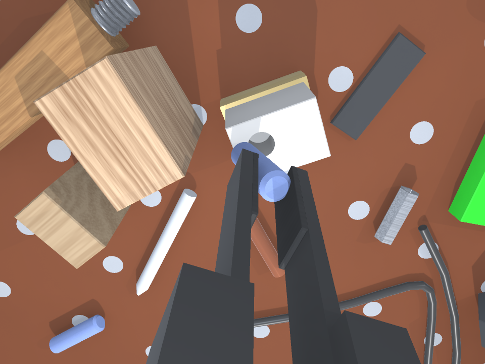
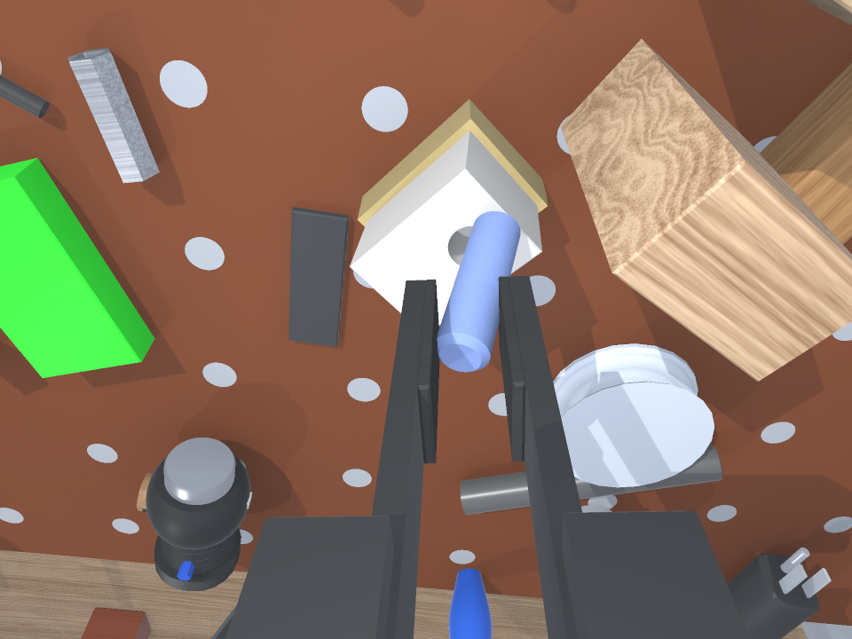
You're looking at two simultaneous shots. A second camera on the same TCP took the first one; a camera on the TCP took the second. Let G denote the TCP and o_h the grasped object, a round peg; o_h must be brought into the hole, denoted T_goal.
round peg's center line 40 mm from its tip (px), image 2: (464, 343)
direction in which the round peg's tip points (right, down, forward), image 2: [0.25, -0.71, 0.66]

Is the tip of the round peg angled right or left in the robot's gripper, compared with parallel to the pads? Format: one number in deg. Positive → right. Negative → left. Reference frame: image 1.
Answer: -13
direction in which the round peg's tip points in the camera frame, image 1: [-0.27, -0.34, 0.90]
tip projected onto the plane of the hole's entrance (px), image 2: (497, 224)

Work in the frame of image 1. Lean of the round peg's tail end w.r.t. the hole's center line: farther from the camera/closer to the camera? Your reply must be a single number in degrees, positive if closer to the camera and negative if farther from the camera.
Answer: 5

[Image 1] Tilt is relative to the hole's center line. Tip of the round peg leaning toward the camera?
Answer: No
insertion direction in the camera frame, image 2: [0.10, -0.57, 0.82]
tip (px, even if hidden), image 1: (242, 153)

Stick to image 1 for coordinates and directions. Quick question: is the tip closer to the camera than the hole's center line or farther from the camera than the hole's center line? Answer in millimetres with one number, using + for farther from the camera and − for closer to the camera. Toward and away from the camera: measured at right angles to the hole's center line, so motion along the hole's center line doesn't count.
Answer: 2.3

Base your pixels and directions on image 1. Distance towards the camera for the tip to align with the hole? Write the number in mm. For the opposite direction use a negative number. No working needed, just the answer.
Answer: 2.3
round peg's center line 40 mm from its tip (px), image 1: (272, 183)

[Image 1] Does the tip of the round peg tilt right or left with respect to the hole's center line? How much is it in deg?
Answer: left, 14 degrees
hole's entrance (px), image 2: (471, 247)
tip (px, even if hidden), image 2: (497, 226)
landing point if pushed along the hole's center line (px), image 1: (242, 152)
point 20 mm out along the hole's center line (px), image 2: (468, 288)
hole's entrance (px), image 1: (261, 144)
